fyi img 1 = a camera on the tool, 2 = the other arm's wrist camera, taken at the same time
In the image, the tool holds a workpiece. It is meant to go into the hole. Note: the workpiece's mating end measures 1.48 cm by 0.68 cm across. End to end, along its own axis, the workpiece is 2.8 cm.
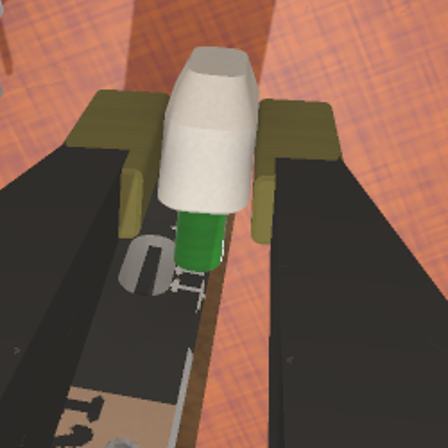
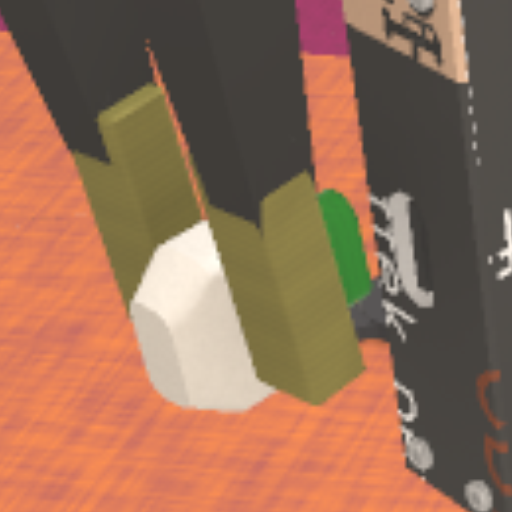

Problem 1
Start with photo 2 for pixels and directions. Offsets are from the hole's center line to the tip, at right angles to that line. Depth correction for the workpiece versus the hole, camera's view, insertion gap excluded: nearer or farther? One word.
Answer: nearer
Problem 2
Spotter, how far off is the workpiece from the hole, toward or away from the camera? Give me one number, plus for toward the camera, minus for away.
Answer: -5.1 mm
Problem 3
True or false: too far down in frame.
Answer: False
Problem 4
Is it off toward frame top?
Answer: Yes
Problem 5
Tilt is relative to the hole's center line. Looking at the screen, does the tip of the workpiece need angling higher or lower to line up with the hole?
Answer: Lower
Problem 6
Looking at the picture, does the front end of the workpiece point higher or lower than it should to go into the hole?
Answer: higher
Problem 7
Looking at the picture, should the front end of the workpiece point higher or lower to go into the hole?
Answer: lower
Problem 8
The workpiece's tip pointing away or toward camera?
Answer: away
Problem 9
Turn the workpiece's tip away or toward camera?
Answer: toward
